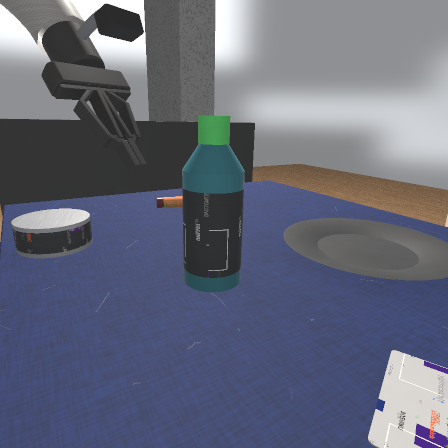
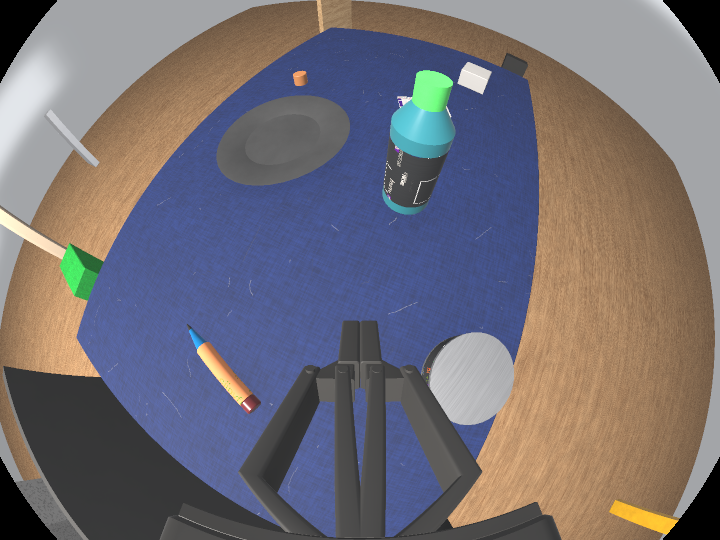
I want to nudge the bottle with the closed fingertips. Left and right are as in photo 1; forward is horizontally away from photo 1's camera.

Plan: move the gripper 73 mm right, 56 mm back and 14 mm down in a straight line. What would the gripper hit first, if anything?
Nothing
